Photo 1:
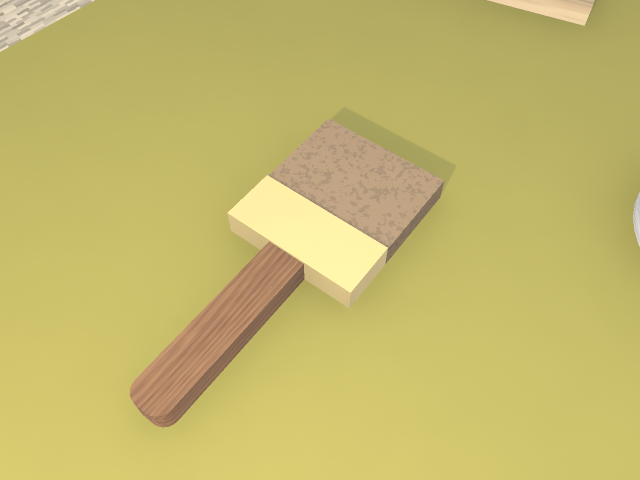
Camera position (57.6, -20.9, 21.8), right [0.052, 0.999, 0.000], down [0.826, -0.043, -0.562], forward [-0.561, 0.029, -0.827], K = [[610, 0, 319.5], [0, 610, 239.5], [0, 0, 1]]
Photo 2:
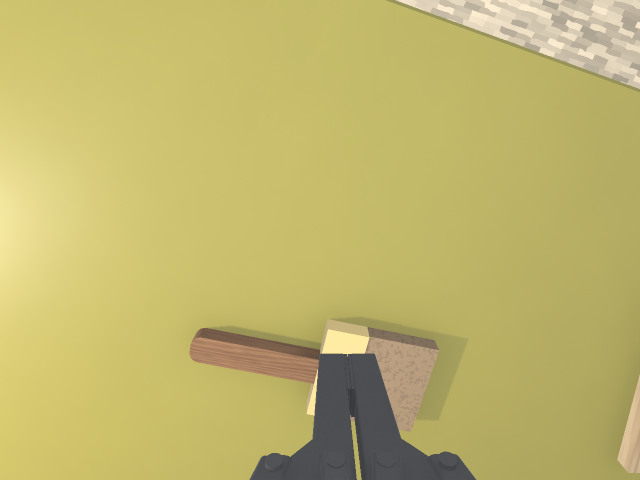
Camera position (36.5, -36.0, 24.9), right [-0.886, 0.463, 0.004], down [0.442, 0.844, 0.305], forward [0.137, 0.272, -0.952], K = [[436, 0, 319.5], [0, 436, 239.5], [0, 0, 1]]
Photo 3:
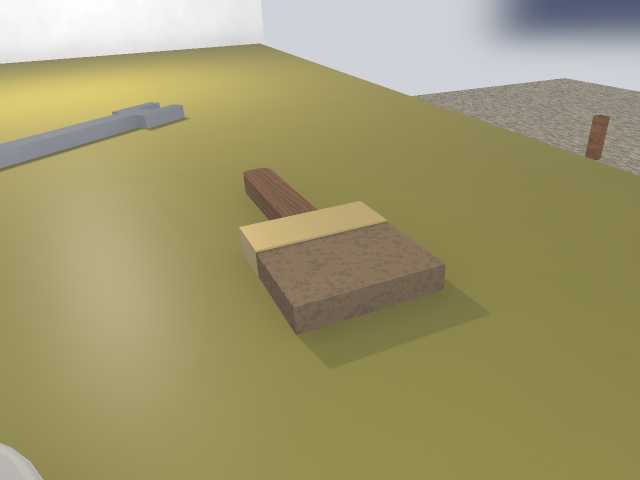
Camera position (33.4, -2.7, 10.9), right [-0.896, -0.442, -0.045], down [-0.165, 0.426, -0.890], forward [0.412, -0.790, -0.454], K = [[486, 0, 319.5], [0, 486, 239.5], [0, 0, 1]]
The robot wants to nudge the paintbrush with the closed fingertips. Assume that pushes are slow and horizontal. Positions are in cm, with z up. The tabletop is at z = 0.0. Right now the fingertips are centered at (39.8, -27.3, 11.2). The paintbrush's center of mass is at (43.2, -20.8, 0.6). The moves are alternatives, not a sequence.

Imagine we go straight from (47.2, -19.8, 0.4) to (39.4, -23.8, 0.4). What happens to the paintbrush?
It slides, and turns clockwise by about 40° (seen from above).

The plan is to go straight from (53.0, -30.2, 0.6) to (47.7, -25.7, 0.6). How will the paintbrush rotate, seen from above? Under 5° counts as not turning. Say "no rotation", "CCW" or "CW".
no rotation

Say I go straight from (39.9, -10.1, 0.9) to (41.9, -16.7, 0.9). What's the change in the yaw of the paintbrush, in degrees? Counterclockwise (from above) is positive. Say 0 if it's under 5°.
10

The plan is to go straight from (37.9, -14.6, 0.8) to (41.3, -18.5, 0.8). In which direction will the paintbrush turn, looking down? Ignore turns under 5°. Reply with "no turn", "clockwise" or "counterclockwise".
no turn

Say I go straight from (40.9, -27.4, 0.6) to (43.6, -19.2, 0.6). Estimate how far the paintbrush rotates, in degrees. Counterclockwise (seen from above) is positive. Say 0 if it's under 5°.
0

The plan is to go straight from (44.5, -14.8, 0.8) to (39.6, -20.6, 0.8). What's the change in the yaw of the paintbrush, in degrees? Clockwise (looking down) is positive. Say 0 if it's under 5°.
-37

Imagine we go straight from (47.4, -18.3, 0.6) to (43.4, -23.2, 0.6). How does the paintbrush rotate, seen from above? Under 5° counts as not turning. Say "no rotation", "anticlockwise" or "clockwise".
clockwise

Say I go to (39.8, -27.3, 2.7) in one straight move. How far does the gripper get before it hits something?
All the way

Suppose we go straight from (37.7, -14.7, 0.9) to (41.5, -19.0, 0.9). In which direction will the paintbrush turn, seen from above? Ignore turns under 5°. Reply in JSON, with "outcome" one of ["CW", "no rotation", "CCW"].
{"outcome": "no rotation"}
